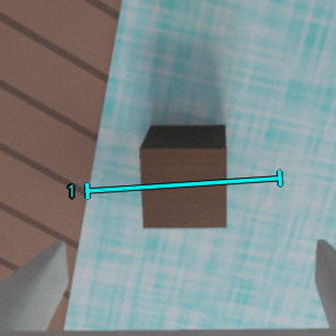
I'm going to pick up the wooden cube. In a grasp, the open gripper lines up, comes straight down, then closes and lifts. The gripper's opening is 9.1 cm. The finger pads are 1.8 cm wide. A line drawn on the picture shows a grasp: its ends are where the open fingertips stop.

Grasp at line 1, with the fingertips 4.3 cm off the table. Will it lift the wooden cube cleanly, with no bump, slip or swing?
No.
